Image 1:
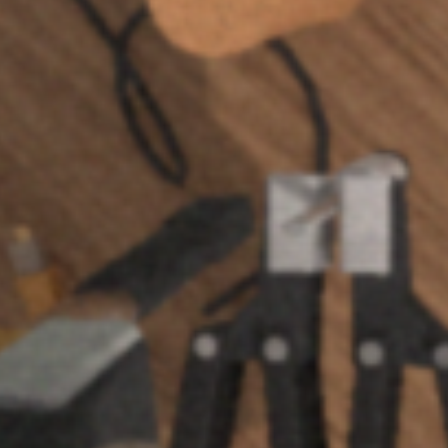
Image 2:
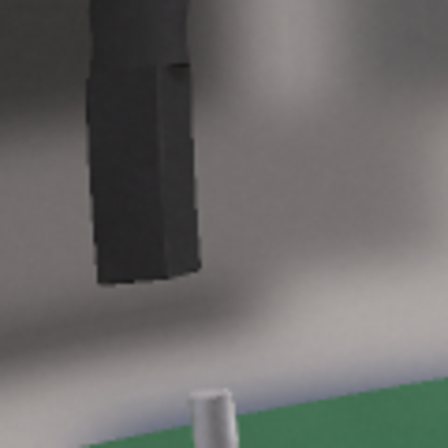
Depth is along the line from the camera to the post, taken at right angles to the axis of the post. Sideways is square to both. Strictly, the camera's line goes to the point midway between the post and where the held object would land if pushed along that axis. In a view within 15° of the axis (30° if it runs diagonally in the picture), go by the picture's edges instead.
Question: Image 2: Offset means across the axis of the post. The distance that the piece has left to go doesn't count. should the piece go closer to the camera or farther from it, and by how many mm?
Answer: closer to the camera, 8 mm
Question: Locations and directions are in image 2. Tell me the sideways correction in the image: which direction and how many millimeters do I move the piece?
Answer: Right, 5 mm
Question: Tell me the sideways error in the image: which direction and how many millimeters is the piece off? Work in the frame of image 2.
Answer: Left, 5 mm
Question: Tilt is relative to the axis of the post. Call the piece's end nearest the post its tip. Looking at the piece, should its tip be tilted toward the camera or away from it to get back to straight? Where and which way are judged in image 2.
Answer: toward
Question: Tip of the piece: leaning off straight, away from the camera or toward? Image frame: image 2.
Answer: Away
